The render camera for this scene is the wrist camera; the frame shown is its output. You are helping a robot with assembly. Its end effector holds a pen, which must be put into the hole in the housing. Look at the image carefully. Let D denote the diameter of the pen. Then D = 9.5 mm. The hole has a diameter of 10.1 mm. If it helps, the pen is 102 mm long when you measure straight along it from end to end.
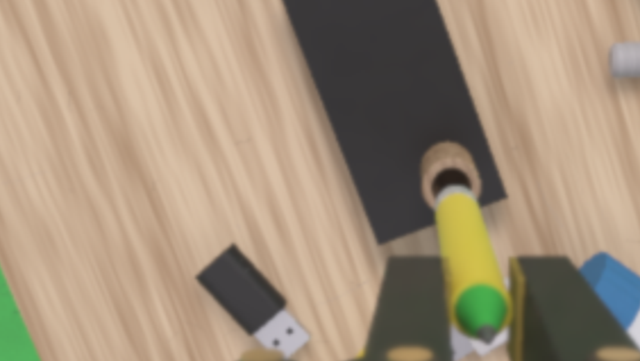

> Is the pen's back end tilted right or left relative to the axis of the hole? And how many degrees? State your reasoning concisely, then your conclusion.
Leading end at (455, 206)
50 mm back along its center line: (467, 256)
If it were straight, that would be at (467, 256)
The difference has a component of 0.8 px right
At about 5.54 px/mm, that's 0.8 / 5.54 = 0.1 mm
Its back end leans asin(0.1 / 50) = 0° that way
=> 0°
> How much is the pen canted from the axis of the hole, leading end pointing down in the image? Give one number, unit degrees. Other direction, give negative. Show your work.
Leading end at (455, 206)
50 mm back along its center line: (467, 256)
If it were straight, that would be at (467, 256)
The difference has a component of 0.0 px down in the image
At about 5.4 px/mm, that's 0.0 / 5.4 = 0.0 mm
Its back end leans asin(0.0 / 50) = 0° that way
=> 0
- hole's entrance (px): (451, 187)
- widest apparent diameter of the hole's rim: 41 px
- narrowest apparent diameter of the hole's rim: 40 px
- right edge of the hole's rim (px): (471, 187)
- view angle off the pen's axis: 11°
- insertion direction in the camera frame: [0.00, -0.24, 0.97]
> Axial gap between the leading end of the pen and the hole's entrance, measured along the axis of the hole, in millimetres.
Can't tell exactly when looking along the axis: about 2 to 31 mm. A look from the side would help.
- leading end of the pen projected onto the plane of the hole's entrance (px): (451, 186)
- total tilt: 0°
